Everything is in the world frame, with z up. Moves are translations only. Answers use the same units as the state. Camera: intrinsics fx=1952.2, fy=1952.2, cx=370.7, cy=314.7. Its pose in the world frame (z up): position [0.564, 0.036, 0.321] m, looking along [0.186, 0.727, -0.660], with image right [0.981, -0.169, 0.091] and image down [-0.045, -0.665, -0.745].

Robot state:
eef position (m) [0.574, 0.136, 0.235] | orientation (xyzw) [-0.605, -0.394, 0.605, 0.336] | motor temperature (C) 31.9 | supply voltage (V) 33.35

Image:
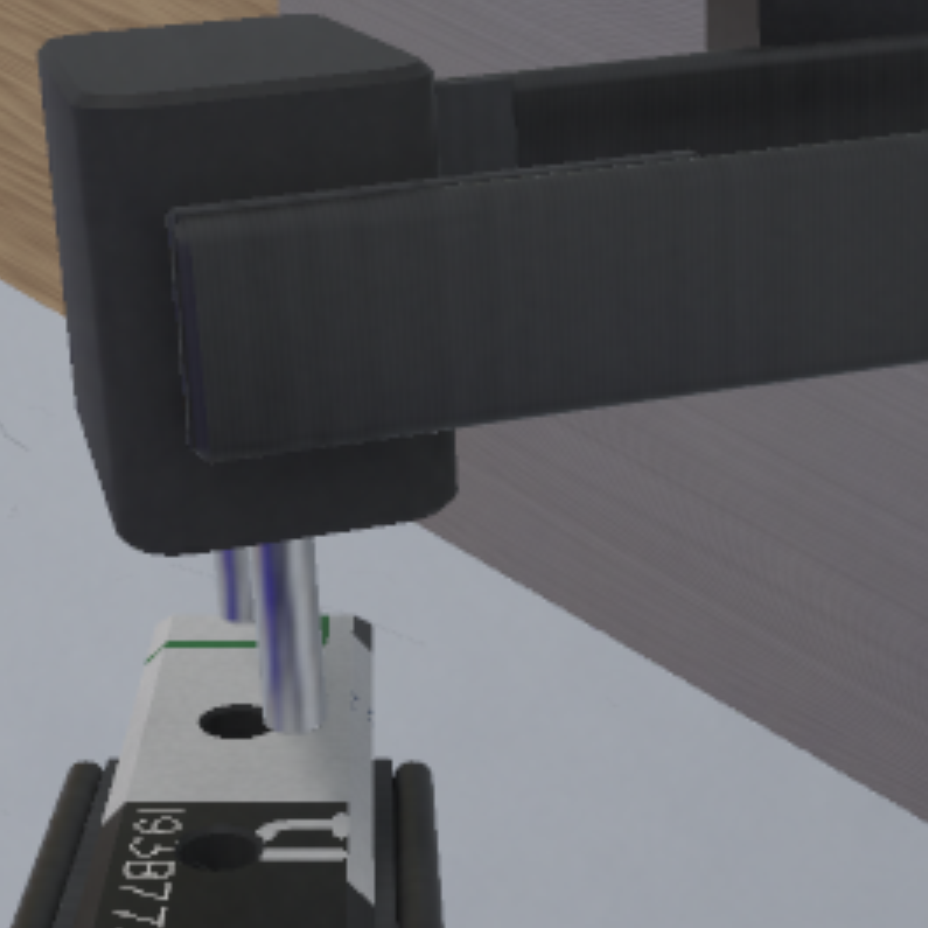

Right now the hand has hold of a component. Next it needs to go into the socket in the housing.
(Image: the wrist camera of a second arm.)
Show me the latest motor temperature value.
31.9 C
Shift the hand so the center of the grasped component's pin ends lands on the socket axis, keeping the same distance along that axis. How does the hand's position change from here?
[-0.004, -0.003, 0.002]
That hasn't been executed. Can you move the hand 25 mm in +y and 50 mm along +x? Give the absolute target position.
[0.624, 0.161, 0.235]
